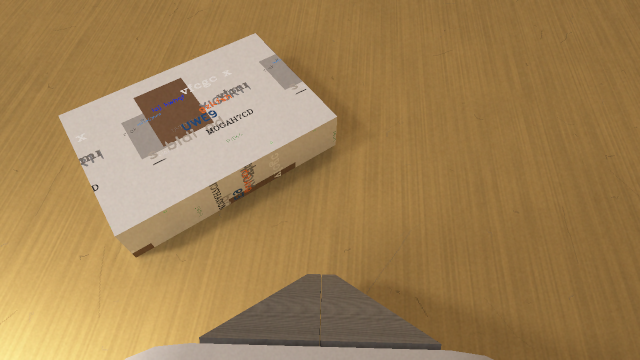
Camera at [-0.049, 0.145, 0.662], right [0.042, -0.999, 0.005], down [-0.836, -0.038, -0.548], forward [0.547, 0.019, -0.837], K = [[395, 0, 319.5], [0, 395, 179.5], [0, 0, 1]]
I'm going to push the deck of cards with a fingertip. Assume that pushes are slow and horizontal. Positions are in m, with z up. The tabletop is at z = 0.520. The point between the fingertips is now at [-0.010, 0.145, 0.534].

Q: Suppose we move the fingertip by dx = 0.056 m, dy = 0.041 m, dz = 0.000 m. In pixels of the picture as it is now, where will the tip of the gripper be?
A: [224, 153]

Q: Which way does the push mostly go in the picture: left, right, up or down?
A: up

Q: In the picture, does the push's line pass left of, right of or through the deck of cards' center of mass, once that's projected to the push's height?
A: Through it

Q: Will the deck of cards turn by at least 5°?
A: No
